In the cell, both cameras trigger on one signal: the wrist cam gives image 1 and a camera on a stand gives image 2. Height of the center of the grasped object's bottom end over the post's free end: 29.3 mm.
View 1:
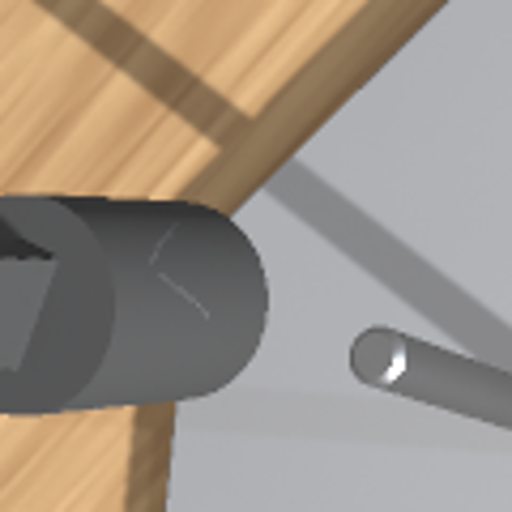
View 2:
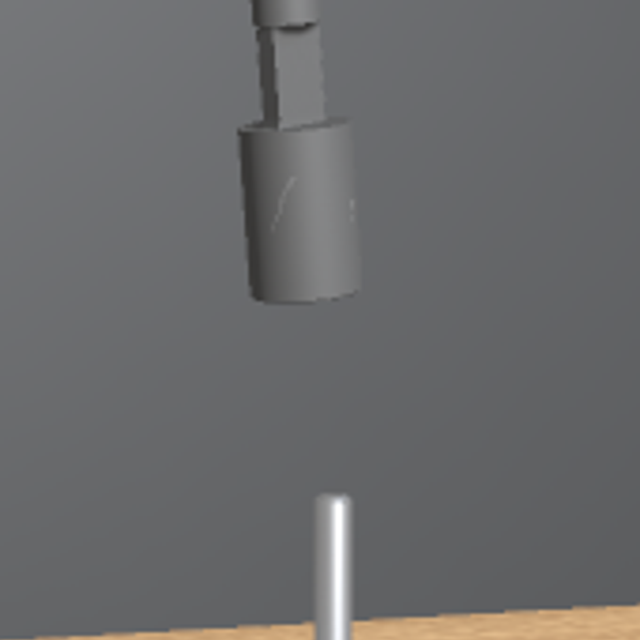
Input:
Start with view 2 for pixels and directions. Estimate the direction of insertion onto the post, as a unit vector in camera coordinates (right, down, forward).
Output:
[0.00, 1.00, 0.08]

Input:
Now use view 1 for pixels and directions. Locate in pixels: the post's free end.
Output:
(374, 355)

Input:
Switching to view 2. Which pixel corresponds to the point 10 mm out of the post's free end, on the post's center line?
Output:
(333, 426)

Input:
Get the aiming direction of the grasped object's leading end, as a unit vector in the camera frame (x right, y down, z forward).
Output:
[0.08, 0.97, 0.23]

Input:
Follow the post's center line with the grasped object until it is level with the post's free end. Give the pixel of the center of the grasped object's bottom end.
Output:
(306, 493)

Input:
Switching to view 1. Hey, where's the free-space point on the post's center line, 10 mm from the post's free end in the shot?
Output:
(328, 339)

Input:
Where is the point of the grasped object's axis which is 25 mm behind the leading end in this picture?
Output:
(16, 305)

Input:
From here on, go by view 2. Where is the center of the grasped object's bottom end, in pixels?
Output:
(306, 292)

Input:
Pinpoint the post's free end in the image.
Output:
(333, 494)

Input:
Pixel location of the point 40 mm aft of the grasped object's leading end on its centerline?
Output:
(287, 16)

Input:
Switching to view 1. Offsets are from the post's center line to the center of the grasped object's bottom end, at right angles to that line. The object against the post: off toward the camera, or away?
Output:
away

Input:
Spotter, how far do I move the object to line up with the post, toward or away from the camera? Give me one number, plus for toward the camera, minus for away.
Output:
+4.4 mm

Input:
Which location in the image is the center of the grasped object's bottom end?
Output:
(180, 300)

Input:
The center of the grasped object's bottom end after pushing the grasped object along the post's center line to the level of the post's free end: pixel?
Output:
(330, 350)

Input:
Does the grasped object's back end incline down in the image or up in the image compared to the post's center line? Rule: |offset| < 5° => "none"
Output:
down

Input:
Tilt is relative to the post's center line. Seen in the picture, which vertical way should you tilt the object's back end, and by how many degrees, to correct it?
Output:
Up, 9°

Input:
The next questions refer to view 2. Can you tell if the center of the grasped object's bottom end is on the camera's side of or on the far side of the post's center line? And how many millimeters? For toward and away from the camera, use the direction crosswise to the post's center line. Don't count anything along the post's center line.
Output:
far side, 2.1 mm

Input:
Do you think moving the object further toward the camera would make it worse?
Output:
No

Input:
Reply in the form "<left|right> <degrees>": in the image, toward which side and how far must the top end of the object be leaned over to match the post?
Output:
right 4
